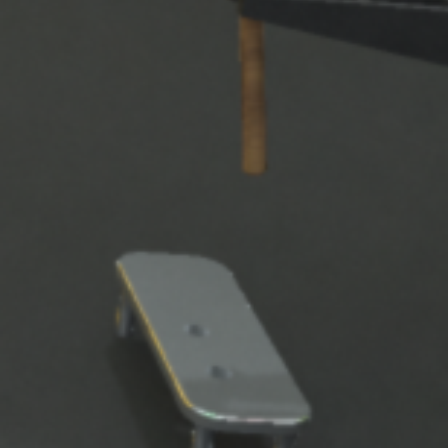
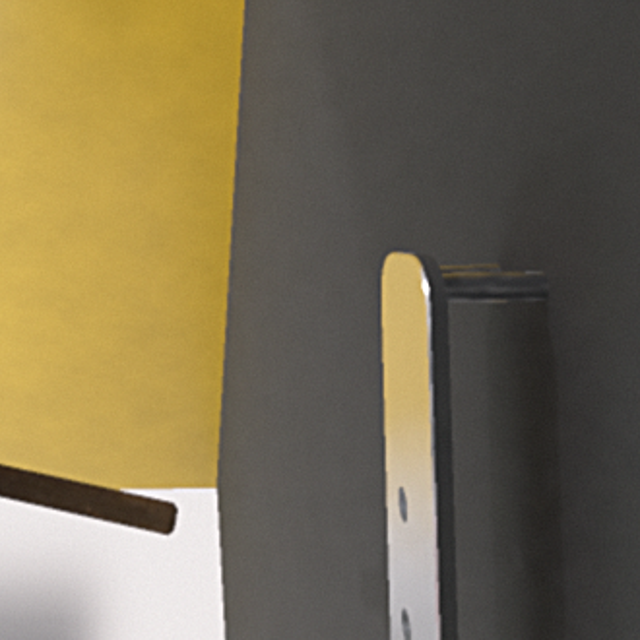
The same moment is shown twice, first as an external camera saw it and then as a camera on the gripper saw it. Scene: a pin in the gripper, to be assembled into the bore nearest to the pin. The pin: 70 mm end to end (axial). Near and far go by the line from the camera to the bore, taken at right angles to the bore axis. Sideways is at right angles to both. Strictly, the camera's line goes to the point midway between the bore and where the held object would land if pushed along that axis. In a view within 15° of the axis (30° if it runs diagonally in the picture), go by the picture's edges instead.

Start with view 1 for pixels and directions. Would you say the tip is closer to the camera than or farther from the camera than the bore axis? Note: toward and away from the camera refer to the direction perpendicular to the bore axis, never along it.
farther
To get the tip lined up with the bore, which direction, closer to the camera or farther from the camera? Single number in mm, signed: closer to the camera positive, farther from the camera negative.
2.7
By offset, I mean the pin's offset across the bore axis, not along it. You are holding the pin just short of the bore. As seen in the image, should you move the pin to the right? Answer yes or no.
No
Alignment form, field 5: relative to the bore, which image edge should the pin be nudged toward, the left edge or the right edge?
Left edge
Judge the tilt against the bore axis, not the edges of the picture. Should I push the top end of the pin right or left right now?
Right
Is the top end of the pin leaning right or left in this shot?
Left.
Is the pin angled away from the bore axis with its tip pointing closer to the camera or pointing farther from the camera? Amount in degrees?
closer, 7°
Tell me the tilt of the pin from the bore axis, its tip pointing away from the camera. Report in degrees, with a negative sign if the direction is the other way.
-7
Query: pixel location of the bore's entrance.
[196, 330]
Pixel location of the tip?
[255, 173]
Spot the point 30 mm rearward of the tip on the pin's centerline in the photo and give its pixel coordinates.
[252, 52]
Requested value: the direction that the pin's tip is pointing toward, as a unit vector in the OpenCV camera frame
[0.04, 0.99, 0.16]
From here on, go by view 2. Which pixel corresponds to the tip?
[176, 520]
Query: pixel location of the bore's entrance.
[402, 504]
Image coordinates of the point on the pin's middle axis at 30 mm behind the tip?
[18, 484]
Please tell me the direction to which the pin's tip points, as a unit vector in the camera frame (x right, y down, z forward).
[0.97, 0.15, -0.18]
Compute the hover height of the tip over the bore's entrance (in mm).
42.8 mm
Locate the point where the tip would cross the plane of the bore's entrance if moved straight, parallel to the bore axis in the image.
[414, 518]
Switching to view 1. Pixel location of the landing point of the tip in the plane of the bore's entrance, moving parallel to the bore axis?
[226, 332]
